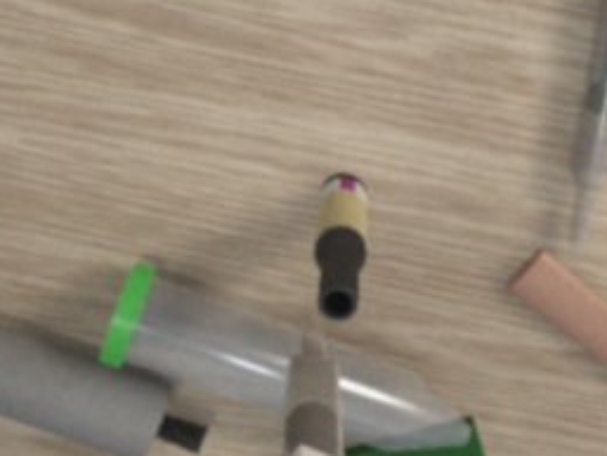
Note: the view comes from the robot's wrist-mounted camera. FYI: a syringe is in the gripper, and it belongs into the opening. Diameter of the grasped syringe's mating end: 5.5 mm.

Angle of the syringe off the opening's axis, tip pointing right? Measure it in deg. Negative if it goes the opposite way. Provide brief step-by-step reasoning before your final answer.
Tip at x=312, y=324
30 mm back along its center line: x=312, y=395
If it were straight, that would be at x=305, y=399
The difference has a component of 6.7 px right
At about 5.16 px/mm, that's 6.7 / 5.16 = 1.3 mm
Its rear end leans asin(1.3 / 30) = 2° that way, so its tip points left
Answer: -2

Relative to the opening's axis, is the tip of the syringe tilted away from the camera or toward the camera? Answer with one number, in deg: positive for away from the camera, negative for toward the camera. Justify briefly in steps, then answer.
If it were straight, the syringe would be seen about 29° from end-on
It's seen about 27° from end-on
Its rear end leans 29 - 27 = 2° toward the camera, so its tip points away from the camera
Answer: +2

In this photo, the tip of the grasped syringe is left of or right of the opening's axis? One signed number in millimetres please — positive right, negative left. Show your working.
Tip at x=312, y=324, opening at x=337, y=303
Gap along the axis ≈ 10.6 mm
Pushed straight in, it lands at x=314, y=301
Its miss has a component of 23.3 px left
Scale that way ≈ 4.39 px/mm
Offset = 23.3 / 4.39 = 5.3 mm
Answer: -5.3
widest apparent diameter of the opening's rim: 29 px
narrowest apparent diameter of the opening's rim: 26 px
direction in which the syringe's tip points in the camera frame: [-0.07, -0.48, 0.87]
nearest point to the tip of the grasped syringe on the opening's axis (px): x=336, y=326
